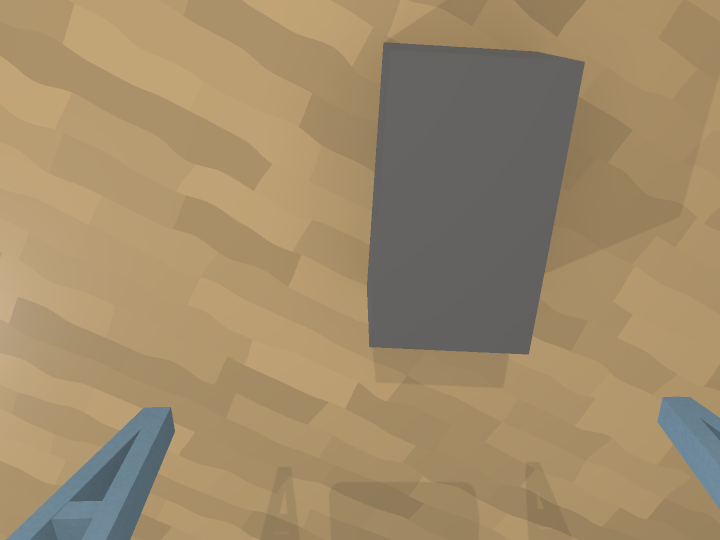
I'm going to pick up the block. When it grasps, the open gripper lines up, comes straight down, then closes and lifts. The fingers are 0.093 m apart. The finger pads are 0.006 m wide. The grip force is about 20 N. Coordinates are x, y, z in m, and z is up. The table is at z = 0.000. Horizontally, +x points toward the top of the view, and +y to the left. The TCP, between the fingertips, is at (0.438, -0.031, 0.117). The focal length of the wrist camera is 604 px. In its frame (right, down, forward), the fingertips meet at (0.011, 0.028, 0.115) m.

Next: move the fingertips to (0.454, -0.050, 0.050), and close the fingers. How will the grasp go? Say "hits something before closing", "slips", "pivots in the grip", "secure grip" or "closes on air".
closes on air
